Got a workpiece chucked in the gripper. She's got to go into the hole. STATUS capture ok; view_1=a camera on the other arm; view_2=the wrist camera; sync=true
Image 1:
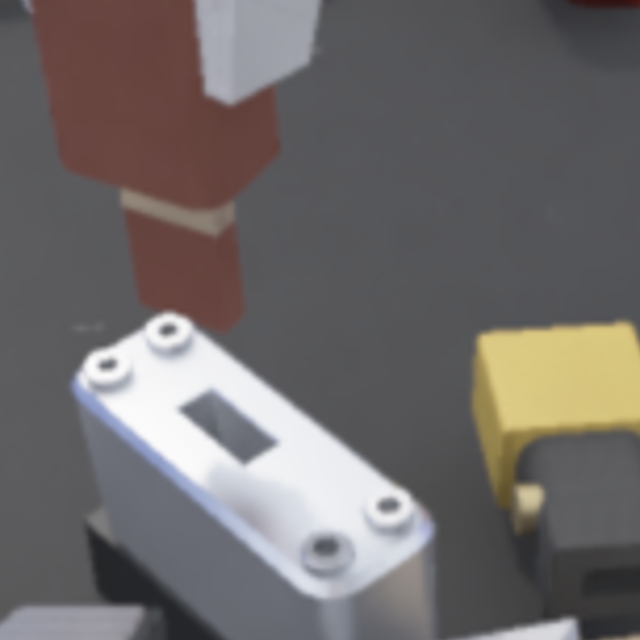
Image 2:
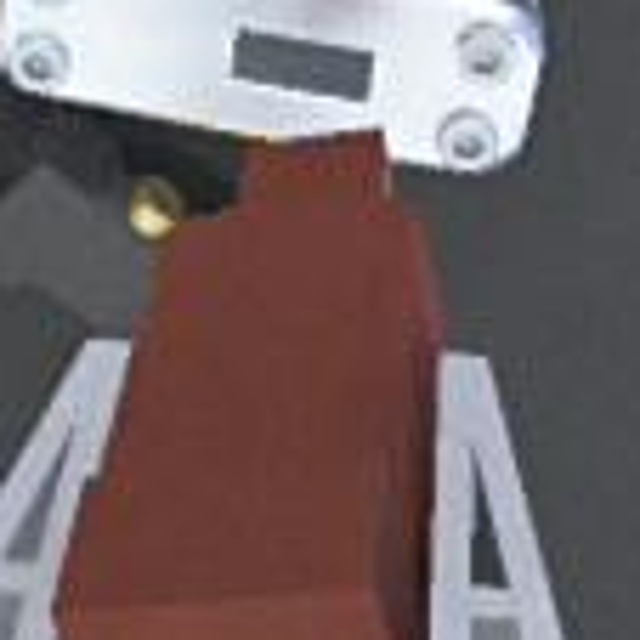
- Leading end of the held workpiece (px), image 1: (192, 310)
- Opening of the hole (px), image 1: (227, 425)
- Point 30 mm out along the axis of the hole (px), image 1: (194, 231)
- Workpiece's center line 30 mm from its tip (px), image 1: (160, 83)
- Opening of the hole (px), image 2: (301, 67)
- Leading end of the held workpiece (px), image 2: (320, 151)
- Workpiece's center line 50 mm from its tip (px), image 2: (268, 526)
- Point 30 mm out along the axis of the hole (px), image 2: (268, 221)
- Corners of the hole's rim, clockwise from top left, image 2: (234, 28), (376, 54), (367, 105), (227, 80)
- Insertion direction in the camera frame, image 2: [0.00, -0.37, 0.93]
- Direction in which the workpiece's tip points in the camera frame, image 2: [-0.01, -0.41, 0.91]
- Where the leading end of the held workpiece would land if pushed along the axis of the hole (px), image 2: (334, 72)
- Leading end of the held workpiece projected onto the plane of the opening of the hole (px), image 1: (210, 412)
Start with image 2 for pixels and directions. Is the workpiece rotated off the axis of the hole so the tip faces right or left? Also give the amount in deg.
Left, 1 degree
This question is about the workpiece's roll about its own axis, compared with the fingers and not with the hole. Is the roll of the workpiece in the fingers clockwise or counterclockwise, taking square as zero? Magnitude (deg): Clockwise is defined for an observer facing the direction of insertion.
Counterclockwise, 11 degrees
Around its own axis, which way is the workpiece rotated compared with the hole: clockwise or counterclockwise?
Counterclockwise
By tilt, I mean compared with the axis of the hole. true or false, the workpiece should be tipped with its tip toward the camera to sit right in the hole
false
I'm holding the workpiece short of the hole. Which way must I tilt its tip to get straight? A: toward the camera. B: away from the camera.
B
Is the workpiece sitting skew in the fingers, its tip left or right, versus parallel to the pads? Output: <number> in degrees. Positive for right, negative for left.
0
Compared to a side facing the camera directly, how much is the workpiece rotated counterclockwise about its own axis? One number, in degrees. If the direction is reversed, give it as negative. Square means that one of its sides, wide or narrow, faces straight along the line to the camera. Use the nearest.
19
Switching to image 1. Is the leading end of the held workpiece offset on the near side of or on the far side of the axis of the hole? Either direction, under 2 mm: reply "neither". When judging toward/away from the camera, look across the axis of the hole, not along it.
Far side
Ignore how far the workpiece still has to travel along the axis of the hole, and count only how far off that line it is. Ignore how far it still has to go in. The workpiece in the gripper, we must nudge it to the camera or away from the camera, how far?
To the camera, 2.9 mm.
